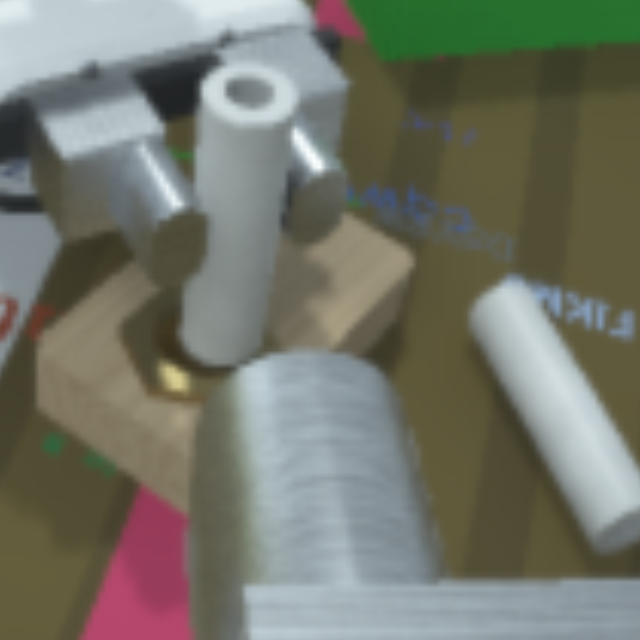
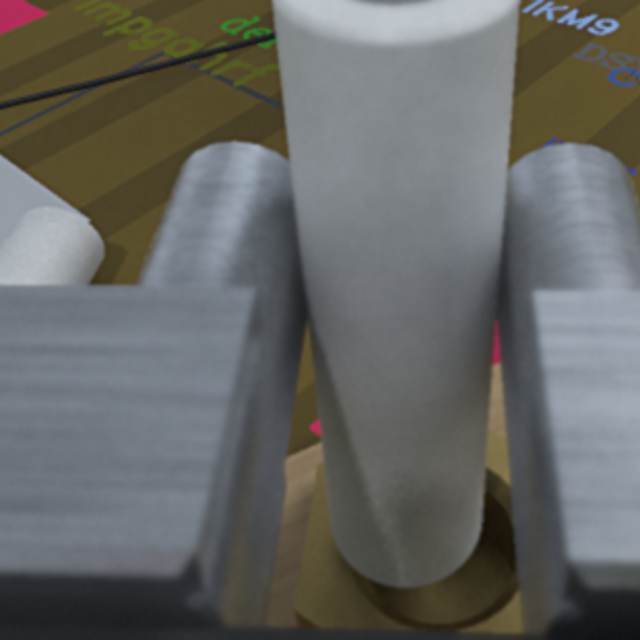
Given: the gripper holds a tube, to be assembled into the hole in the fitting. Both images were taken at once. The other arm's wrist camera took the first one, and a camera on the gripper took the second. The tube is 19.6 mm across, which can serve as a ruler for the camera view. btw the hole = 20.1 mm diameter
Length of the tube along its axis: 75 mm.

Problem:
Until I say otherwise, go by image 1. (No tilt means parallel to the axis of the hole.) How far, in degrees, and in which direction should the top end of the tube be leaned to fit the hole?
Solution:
3° to the right
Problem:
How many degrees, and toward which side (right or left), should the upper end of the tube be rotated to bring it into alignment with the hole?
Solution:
3° to the right
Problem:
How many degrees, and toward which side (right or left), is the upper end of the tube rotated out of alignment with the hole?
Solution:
3° to the left
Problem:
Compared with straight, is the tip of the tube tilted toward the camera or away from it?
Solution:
The tip is tilted 2° away from the camera.
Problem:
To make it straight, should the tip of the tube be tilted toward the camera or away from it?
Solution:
The tip should be tilted 2° toward the camera.
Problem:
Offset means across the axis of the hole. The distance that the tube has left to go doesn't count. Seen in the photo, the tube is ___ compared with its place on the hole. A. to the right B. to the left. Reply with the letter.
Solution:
A
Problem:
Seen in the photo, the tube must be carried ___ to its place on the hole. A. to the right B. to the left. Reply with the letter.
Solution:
B
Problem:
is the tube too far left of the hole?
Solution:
no
